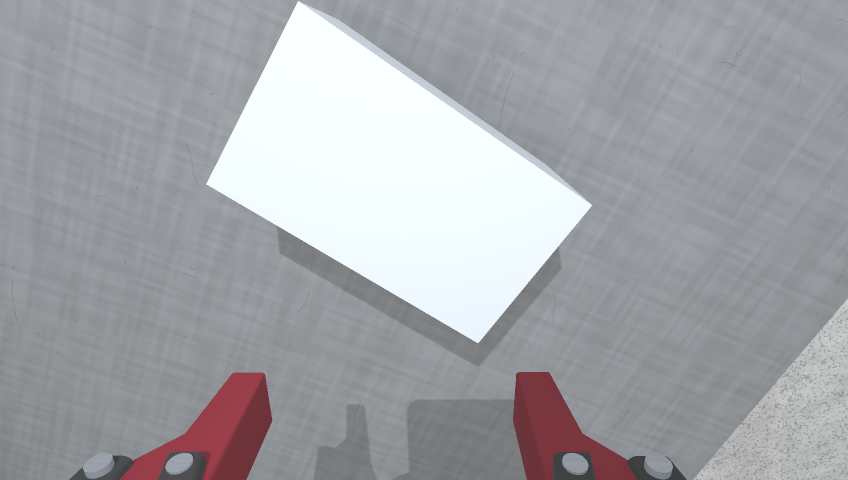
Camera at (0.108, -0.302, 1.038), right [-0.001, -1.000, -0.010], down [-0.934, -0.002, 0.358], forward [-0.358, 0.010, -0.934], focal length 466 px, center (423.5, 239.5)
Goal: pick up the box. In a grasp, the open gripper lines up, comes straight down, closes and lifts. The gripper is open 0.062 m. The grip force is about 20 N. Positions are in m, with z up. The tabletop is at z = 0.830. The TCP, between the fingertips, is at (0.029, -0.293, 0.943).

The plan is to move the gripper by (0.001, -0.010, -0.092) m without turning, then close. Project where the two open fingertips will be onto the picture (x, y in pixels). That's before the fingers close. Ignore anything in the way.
(359, 254) and (502, 253)

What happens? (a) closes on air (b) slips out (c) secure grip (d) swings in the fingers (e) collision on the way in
e

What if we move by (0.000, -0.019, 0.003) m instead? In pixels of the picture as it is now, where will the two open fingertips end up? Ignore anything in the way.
(343, 408) and (596, 407)

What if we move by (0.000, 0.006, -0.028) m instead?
(277, 336) and (478, 335)
